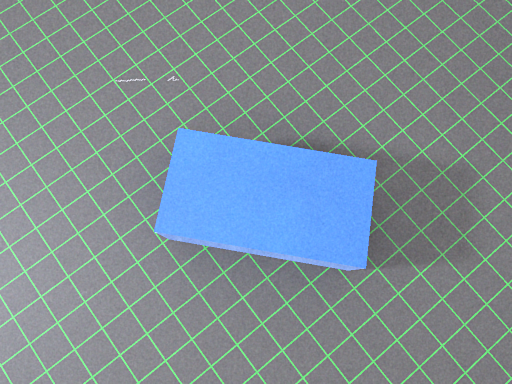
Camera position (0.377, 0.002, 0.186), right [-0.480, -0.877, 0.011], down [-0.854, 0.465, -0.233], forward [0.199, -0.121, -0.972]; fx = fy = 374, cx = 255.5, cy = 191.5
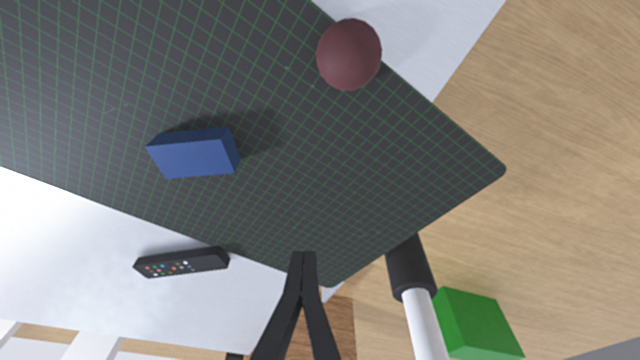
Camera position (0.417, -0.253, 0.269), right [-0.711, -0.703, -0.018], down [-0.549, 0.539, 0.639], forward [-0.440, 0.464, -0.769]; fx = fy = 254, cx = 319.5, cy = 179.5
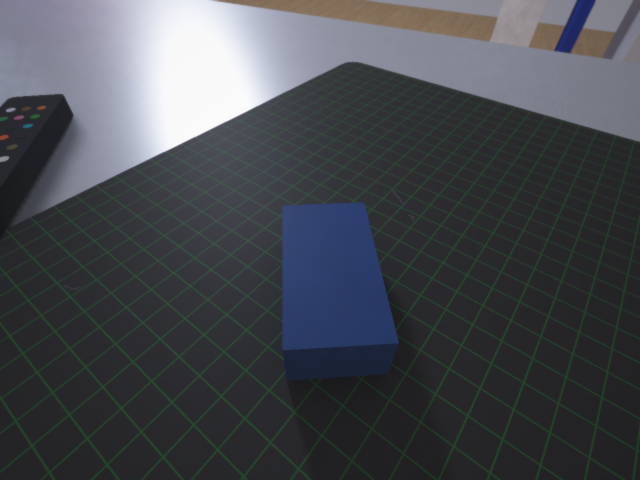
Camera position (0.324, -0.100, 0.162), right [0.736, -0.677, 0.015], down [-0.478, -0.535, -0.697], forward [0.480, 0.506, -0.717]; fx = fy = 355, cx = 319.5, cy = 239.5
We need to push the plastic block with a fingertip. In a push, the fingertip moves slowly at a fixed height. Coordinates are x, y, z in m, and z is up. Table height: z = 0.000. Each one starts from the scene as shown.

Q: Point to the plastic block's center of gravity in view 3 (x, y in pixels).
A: (329, 281)

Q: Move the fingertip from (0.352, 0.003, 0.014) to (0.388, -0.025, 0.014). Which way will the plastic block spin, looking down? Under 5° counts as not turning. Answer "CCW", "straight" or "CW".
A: CCW

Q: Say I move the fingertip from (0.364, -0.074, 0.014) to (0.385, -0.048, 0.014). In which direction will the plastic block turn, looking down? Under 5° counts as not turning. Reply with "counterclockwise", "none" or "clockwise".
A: none

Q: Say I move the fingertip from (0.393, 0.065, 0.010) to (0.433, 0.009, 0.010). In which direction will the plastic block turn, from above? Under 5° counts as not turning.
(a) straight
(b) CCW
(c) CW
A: c

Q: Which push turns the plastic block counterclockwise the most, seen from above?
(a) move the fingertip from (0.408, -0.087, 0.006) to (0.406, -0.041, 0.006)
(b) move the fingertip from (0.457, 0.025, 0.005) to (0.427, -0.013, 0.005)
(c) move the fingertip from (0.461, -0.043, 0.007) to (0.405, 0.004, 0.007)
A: (c)

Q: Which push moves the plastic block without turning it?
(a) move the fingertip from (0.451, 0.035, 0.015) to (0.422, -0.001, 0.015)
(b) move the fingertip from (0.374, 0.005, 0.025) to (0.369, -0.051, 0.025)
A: (a)

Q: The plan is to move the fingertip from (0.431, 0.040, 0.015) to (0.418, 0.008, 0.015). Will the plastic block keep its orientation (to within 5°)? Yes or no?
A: Yes

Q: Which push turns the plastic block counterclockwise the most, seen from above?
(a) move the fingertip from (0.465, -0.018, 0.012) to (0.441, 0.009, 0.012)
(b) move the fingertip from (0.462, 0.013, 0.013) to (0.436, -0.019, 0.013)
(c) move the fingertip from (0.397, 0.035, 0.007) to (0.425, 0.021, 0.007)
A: (a)
